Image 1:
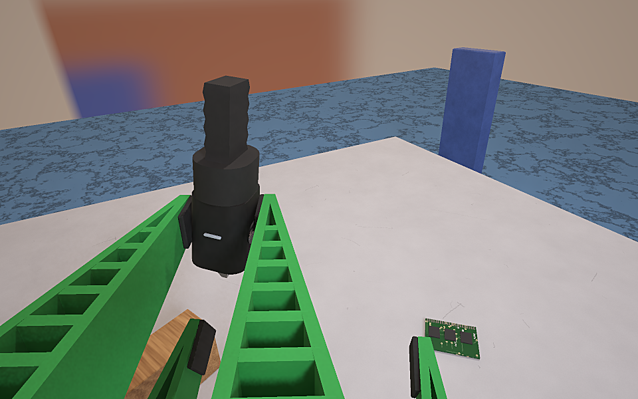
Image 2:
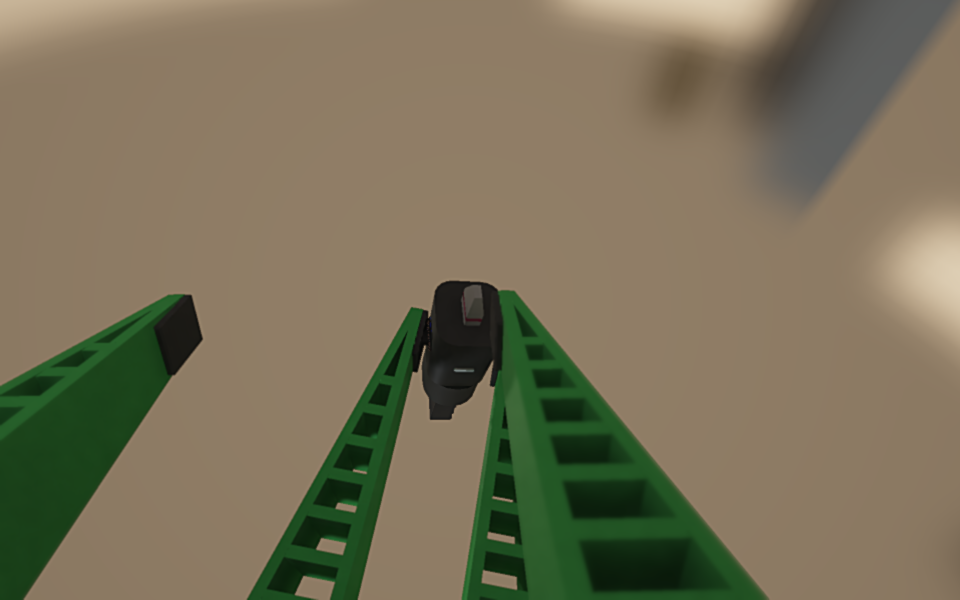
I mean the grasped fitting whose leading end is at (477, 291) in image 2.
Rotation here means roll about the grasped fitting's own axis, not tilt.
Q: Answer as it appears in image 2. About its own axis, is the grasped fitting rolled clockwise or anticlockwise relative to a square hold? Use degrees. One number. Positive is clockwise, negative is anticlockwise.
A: -14
